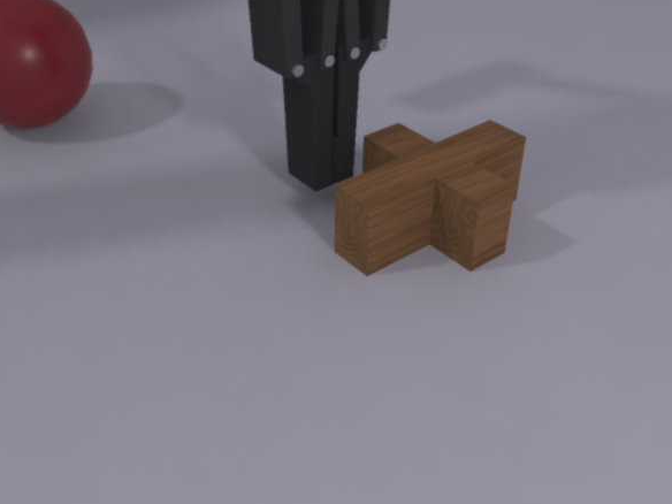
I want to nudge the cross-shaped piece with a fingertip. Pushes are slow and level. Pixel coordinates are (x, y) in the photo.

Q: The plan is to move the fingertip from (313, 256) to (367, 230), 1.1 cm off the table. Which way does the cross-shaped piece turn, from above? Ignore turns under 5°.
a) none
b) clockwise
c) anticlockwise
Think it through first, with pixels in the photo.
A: In the photo, it goes mostly right.
The center of mass is at (432, 193). Projected to the push's height, it's at (431, 204).
The push's line passes through the center of mass.
Pushing right, through the center of mass, slides it with almost no turn.
Answer: a
